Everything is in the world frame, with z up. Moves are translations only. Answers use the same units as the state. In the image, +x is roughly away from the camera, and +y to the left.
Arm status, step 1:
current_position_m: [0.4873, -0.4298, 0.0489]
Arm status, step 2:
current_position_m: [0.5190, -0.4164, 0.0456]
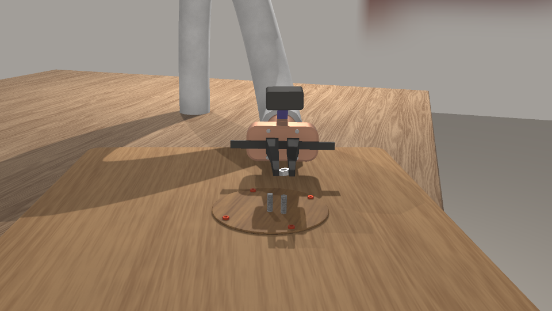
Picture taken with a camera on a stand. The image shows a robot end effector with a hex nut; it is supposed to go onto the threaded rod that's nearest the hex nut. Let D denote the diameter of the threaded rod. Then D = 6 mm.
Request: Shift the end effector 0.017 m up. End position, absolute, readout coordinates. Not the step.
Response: [0.5190, -0.4164, 0.0626]
